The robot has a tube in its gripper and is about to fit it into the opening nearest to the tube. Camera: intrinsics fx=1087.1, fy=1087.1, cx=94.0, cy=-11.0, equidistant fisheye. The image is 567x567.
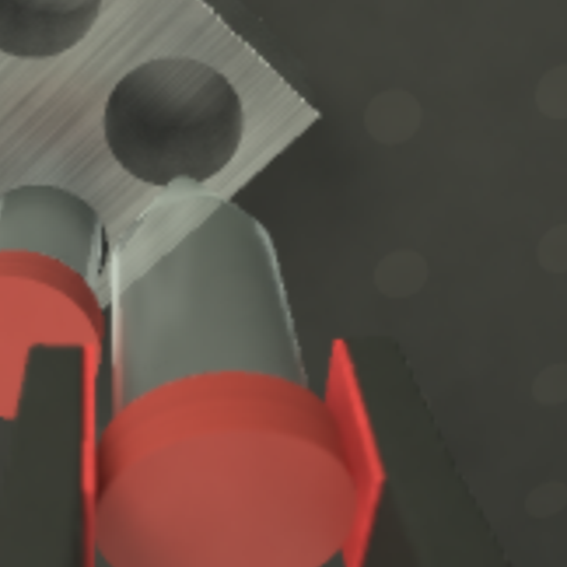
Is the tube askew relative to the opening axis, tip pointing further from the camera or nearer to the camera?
nearer
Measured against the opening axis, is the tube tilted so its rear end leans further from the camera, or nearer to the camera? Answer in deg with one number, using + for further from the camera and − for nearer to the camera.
7
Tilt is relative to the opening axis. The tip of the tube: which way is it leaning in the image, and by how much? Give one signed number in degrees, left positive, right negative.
4°
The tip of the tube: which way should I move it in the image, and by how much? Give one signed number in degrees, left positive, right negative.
-4°
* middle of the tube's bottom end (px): (182, 192)
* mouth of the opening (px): (173, 123)
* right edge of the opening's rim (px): (243, 123)
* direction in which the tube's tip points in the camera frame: [0.00, -0.35, 0.94]
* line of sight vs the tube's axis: 32 degrees
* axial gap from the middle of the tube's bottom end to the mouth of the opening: 38 mm
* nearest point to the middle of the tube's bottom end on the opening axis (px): (172, 191)
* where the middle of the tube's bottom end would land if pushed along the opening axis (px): (182, 124)
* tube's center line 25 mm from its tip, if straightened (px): (182, 251)
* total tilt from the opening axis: 8 degrees
